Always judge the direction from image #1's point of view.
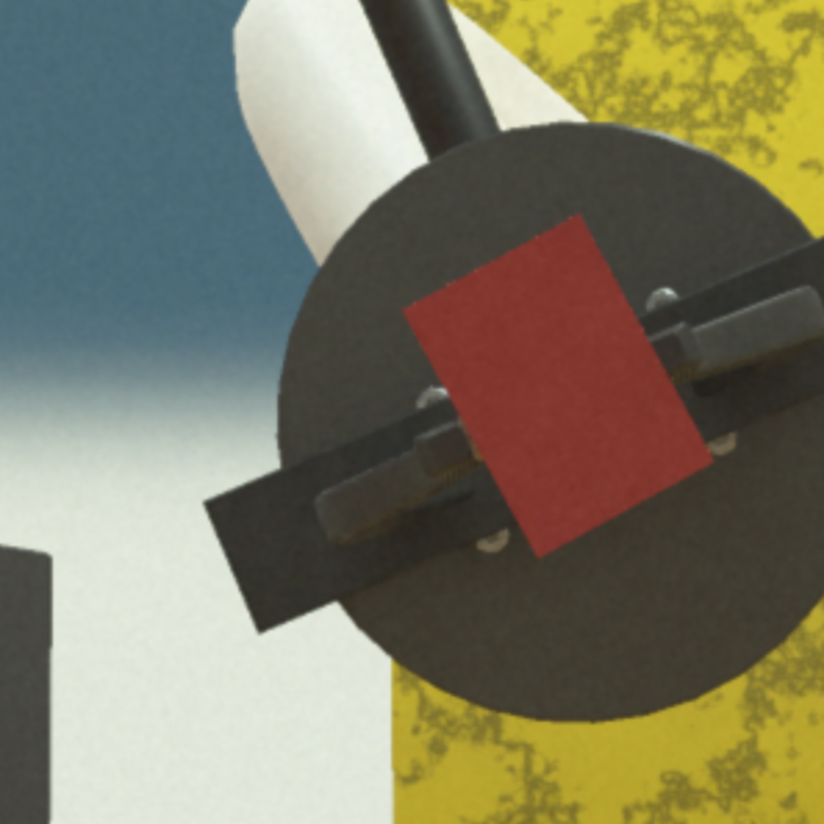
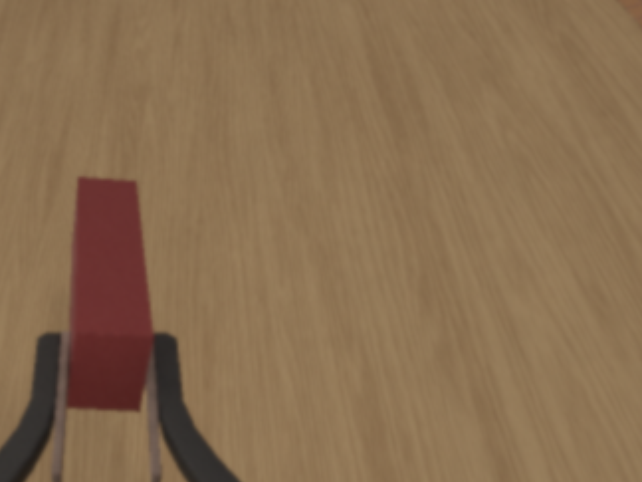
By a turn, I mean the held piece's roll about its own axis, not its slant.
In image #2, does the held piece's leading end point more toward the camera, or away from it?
away
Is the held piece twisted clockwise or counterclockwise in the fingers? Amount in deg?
counterclockwise, 5°
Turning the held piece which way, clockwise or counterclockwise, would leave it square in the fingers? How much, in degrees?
clockwise, 5°
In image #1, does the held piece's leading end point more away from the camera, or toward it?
toward
